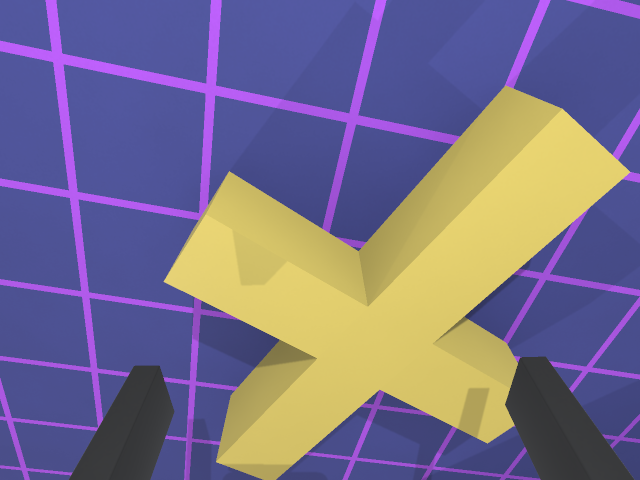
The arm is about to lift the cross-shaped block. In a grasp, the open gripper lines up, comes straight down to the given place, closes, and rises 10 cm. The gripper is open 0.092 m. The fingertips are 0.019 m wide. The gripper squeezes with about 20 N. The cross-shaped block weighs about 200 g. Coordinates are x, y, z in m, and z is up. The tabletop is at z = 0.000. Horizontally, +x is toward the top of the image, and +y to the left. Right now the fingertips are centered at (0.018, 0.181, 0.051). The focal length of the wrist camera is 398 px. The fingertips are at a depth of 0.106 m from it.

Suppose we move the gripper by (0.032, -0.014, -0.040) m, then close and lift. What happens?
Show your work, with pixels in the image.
Open fingertips: (234, 214) and (527, 207)
Their height above the table: 0.011 m
Way in: a finger hits the cross-shaped block at (204, 216).
Answer: A finger hits the cross-shaped block on the way in.

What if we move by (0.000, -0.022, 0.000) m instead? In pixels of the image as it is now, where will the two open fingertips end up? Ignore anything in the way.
(249, 389) and (594, 382)

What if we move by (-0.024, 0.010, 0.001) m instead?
(148, 447) and (460, 440)

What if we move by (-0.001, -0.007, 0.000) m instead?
(195, 391) and (539, 383)
